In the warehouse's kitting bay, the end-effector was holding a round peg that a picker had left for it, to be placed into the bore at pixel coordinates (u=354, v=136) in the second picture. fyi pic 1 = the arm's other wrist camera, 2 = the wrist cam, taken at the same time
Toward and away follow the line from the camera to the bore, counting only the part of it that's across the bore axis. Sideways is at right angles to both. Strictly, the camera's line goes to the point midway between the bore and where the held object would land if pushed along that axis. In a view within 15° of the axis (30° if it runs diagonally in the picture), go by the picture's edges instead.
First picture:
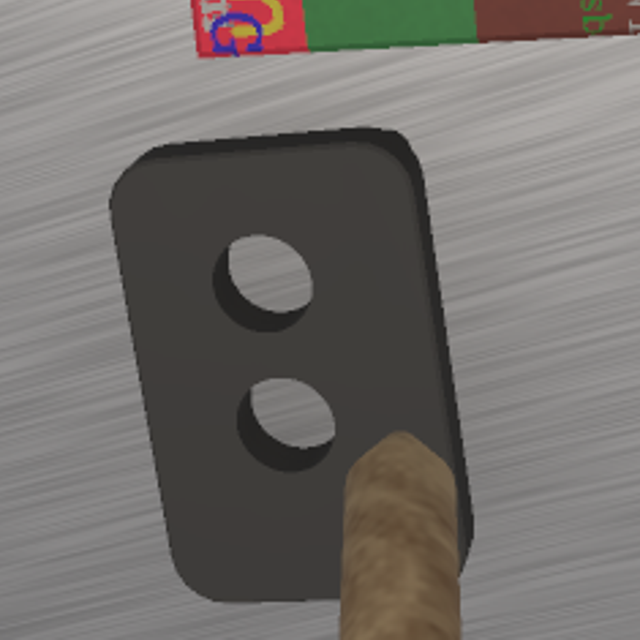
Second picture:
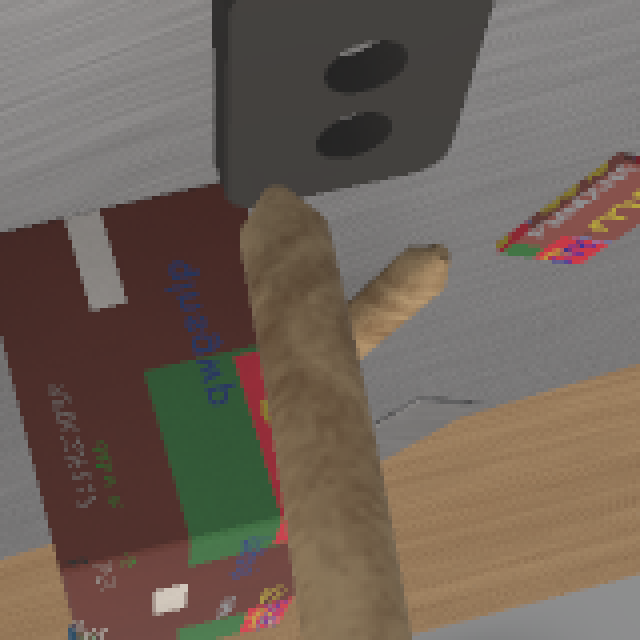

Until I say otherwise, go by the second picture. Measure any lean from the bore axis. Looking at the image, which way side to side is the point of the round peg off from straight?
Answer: Right
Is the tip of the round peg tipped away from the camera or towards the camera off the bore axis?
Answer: away
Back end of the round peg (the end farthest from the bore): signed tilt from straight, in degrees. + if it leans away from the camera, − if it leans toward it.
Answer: -16°
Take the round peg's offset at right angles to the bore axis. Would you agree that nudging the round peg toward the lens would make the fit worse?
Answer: Yes
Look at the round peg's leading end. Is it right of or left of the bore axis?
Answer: left
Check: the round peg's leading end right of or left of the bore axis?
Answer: left
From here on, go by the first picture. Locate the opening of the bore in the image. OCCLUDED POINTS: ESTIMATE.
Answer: [262, 284]
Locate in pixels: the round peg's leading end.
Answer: [400, 446]
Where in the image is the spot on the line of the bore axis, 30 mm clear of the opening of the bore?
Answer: [161, 423]
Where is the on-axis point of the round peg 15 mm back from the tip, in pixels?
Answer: [400, 566]
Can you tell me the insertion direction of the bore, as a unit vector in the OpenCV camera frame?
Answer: [0.19, -0.21, 0.96]
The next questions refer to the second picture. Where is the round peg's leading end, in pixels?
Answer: [276, 196]
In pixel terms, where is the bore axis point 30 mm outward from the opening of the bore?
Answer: [440, 363]
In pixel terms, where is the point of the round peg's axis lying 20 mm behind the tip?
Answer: [306, 347]
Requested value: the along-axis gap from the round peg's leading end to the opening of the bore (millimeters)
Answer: 11.6
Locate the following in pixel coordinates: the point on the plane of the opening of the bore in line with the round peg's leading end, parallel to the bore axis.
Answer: [243, 107]
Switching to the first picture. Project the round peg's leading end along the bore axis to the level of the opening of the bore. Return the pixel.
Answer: [424, 390]
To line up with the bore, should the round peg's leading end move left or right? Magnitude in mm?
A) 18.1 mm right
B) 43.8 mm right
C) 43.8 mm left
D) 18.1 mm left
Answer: D
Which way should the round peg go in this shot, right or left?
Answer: It should go left.
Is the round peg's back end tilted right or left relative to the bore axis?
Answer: right
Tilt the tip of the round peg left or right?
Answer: Right
